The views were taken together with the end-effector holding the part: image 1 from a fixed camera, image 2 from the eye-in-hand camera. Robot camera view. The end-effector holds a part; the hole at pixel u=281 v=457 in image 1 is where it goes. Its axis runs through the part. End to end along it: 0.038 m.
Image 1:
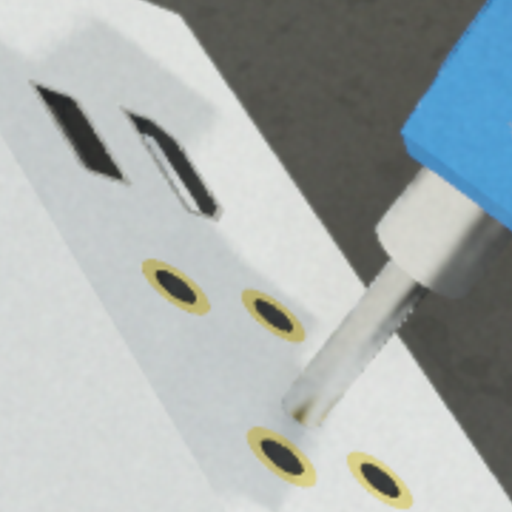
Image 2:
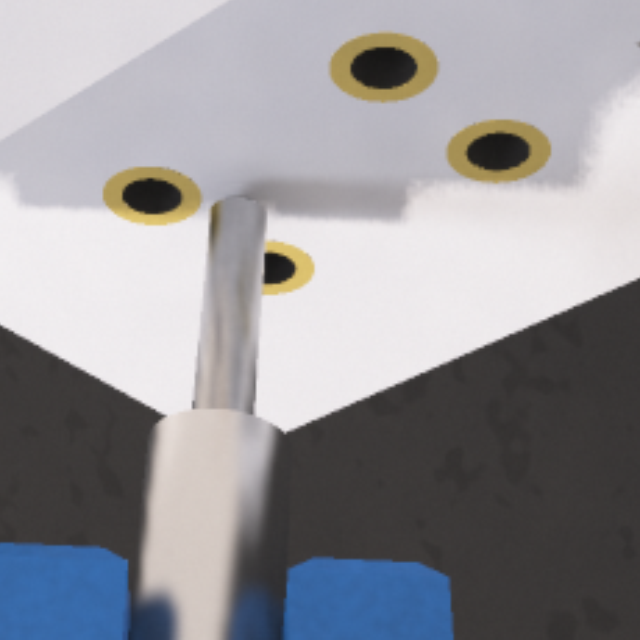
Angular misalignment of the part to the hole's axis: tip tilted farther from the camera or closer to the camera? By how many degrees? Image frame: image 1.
farther, 3°

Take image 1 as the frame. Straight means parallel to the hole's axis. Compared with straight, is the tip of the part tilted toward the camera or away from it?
The tip is tilted 3° away from the camera.

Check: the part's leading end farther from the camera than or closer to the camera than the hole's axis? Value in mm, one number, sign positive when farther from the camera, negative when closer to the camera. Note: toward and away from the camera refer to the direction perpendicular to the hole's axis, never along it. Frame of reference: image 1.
6.1

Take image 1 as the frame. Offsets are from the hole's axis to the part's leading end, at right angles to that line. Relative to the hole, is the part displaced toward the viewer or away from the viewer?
Away from the viewer
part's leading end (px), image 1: [297, 415]
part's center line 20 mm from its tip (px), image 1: [437, 240]
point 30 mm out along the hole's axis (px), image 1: [503, 180]
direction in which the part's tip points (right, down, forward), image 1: [-0.60, 0.66, 0.46]
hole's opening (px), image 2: [152, 196]
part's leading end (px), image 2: [239, 206]
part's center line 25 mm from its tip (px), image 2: [211, 553]
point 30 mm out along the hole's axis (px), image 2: [123, 619]
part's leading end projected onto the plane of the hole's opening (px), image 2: [239, 193]
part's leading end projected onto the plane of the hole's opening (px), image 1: [289, 425]

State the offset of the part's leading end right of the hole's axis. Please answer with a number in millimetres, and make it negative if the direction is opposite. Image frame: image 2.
6.2

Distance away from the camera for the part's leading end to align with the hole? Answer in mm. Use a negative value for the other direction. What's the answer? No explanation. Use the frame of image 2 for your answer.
0.8

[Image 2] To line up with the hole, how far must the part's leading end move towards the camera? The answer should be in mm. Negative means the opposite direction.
-0.8
